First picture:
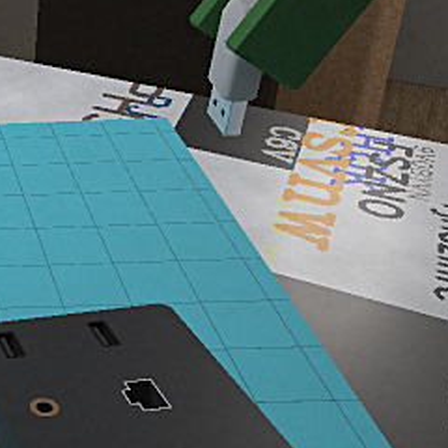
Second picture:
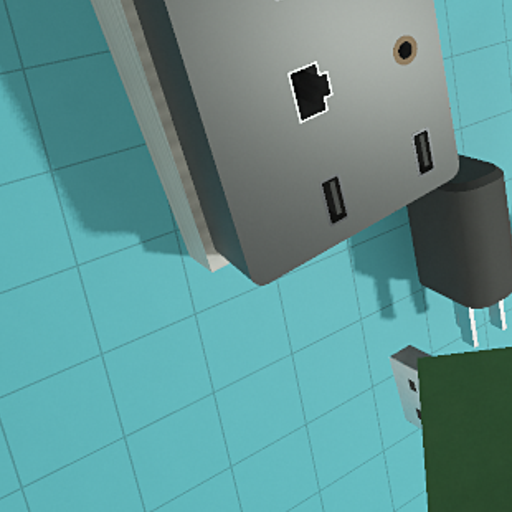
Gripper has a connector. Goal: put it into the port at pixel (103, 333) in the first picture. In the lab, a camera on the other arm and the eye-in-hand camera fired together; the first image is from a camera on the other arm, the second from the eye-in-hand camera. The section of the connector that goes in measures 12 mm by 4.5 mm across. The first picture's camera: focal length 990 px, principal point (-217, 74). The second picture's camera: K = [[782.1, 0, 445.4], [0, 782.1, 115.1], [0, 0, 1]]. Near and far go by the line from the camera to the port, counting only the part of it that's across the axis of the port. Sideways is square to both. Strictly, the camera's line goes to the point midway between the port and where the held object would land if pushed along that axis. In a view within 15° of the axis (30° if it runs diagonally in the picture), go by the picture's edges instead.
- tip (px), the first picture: (223, 123)
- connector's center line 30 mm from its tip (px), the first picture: (244, 31)
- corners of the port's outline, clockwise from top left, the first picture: (88, 323), (103, 321), (119, 344), (104, 345)
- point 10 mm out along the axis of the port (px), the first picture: (104, 305)
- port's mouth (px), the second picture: (334, 200)
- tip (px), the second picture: (407, 381)
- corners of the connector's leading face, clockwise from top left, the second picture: (388, 356), (410, 343), (426, 406), (405, 420)
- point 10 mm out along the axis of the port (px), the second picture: (356, 213)
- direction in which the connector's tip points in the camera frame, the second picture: [-0.60, -0.04, 0.80]
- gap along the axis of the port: 69 mm
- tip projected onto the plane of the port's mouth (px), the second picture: (223, 234)
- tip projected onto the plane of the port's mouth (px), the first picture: (205, 333)
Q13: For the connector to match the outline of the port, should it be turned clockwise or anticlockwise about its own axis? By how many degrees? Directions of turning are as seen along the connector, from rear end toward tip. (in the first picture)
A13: anticlockwise, 5°
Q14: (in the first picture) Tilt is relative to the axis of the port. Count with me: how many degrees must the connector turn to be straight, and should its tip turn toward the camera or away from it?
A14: 11 degrees, toward the camera.
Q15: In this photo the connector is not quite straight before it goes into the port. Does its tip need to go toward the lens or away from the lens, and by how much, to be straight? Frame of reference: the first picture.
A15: Toward the lens, 11°
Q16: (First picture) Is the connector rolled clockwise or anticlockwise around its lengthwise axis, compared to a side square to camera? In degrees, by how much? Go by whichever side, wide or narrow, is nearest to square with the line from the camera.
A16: anticlockwise, 29°
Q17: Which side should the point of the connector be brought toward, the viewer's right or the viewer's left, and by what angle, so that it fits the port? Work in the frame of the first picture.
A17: The viewer's right, 6°
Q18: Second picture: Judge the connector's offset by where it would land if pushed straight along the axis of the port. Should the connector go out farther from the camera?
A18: Yes
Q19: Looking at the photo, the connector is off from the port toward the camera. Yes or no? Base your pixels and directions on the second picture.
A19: Yes
